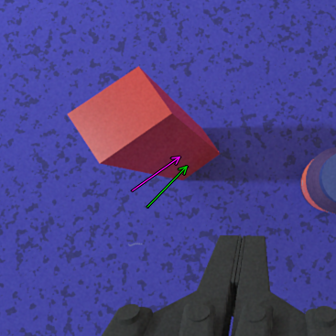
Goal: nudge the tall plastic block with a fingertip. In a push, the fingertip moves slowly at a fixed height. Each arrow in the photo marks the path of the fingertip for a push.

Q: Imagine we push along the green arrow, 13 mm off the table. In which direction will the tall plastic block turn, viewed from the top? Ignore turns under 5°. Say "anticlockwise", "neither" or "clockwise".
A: anticlockwise
